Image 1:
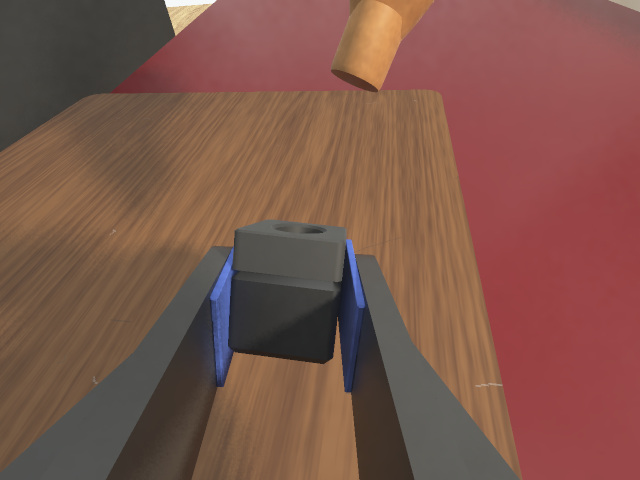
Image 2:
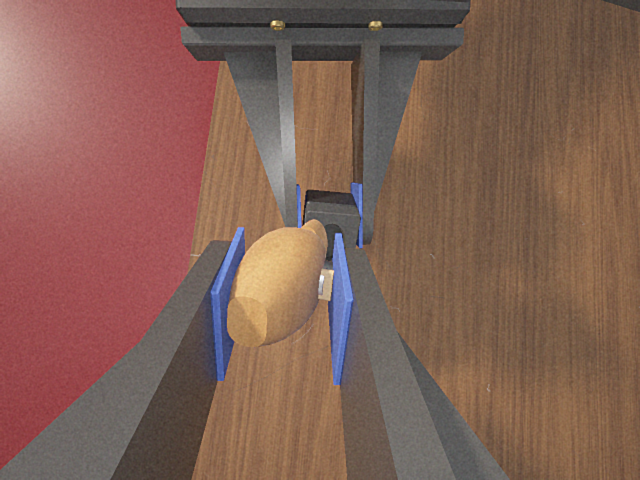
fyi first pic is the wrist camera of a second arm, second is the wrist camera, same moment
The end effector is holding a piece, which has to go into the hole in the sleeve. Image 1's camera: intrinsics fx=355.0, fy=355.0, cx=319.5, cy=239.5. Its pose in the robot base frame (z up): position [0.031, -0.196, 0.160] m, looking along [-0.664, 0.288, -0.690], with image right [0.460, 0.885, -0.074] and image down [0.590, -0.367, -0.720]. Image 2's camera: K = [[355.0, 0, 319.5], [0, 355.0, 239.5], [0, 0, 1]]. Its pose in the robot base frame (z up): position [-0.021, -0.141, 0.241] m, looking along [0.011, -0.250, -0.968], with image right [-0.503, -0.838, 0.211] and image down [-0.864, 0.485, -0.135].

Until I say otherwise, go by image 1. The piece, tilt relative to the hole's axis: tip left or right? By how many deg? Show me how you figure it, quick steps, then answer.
Tip at (354,81)
10 mm back along its center line: (380,15)
If it were straight, that would be at (361,16)
The difference has a component of 17.7 px right
At about 6.36 px/mm, that's 17.7 / 6.36 = 2.8 mm
Its back end leans asin(2.8 / 10) = 16° that way, so its tip points left
Answer: Left, 16°
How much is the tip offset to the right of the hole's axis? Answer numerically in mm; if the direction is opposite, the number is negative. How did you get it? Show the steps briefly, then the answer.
Tip at (354,81), hole at (299,228)
Gap along the axis ≈ 26.5 mm
Pushed straight in, it lands at (337,241)
Its miss has a component of 38.5 px right
Scale that way ≈ 5.14 px/mm
Offset = 38.5 / 5.14 = 7.5 mm
Answer: +7.5
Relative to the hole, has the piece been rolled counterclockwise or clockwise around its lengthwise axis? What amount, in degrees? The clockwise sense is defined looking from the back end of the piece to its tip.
Counterclockwise, 2°
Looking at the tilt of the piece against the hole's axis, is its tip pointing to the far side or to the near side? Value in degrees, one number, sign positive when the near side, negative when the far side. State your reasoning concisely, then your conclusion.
If it were straight, the piece would be seen about 107° from end-on
It's seen about 95° from end-on
Its back end leans 107 - 95 = 12° to the near side, so its tip points to the far side
Answer: -12
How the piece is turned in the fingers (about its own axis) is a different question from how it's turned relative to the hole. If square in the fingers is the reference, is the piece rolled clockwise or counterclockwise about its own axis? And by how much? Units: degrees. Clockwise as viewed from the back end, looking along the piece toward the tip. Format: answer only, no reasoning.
Clockwise, 1°
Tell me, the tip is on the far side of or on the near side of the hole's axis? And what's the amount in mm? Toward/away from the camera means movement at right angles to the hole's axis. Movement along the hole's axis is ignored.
Near side, 15.2 mm
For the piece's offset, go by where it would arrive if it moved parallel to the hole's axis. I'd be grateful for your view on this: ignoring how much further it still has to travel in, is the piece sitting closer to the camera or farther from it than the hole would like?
closer
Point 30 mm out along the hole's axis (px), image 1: (313,82)
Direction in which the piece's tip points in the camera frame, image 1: [-0.37, 0.87, 0.32]
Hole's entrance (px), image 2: (329,245)
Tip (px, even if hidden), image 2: (313,245)
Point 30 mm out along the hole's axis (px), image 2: (336,293)
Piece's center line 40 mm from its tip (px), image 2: (261,304)
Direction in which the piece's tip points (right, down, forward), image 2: [0.23, -0.27, 0.94]
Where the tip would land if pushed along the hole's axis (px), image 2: (311,209)
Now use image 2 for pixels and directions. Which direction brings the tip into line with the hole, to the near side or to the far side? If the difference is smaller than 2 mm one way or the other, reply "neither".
Far side
